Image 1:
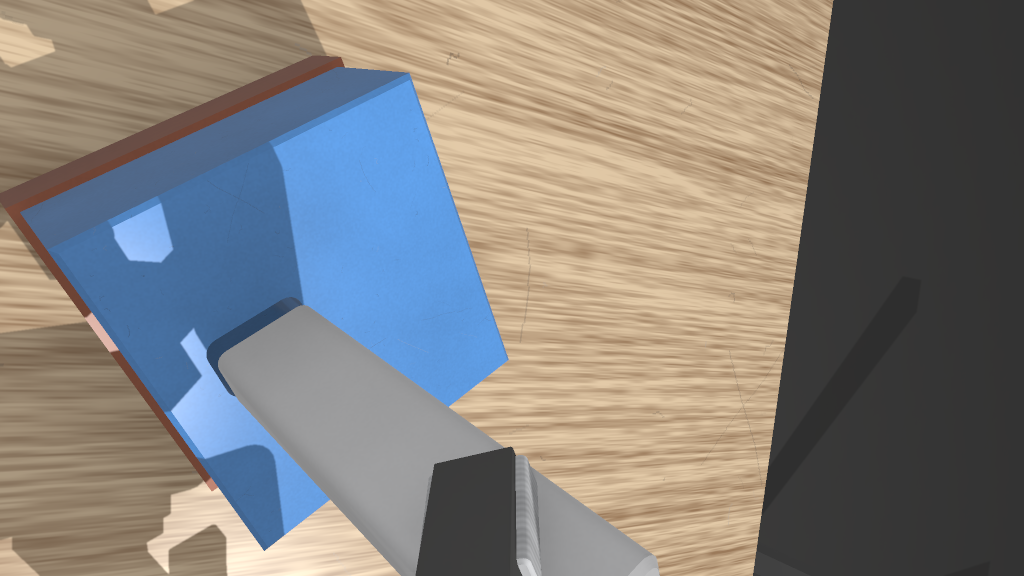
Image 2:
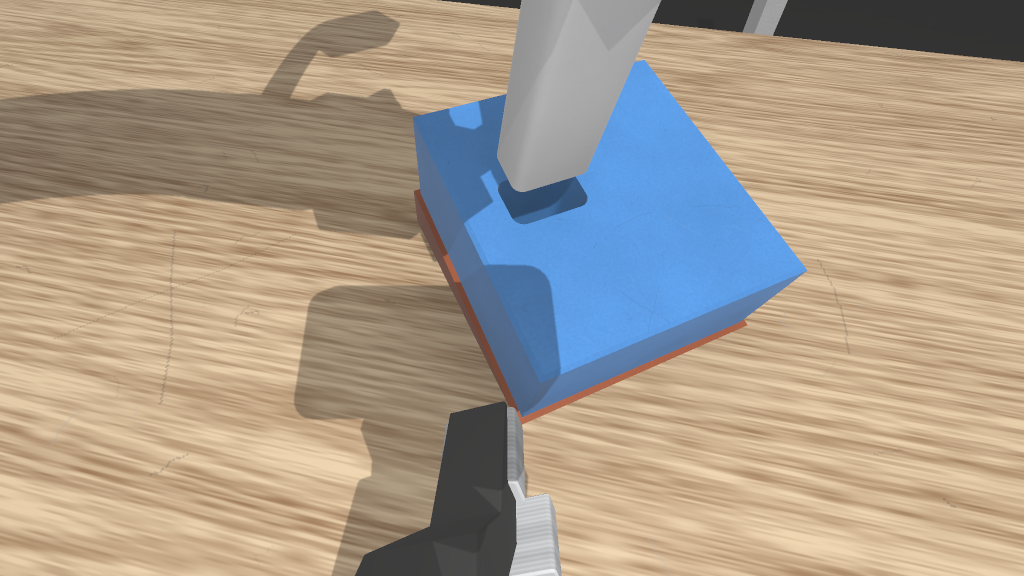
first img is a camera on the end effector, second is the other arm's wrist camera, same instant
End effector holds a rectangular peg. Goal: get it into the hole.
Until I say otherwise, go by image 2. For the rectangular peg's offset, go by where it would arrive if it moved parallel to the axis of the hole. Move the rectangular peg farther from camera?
No

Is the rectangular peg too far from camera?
Yes

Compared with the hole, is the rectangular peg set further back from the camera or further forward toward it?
Further back

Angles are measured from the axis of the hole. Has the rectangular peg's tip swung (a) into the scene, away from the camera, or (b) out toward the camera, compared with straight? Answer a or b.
a

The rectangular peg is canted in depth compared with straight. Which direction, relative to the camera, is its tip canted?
Away from the camera

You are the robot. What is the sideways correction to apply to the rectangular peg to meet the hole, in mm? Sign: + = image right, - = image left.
+2.2 mm

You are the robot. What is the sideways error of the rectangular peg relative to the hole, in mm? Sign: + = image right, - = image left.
-2.2 mm

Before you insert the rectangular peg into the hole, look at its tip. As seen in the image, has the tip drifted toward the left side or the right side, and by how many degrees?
The left side, 2 degrees

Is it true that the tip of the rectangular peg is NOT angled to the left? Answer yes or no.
no

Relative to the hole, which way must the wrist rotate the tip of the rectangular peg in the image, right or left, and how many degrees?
Right, 2 degrees
